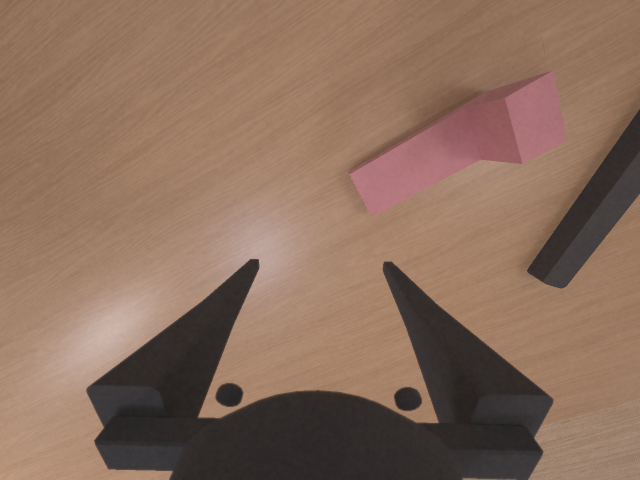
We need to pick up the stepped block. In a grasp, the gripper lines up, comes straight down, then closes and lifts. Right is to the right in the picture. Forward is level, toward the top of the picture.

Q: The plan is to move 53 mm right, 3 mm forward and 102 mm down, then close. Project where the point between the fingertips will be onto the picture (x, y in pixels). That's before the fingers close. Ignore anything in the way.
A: (377, 212)

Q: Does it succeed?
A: No
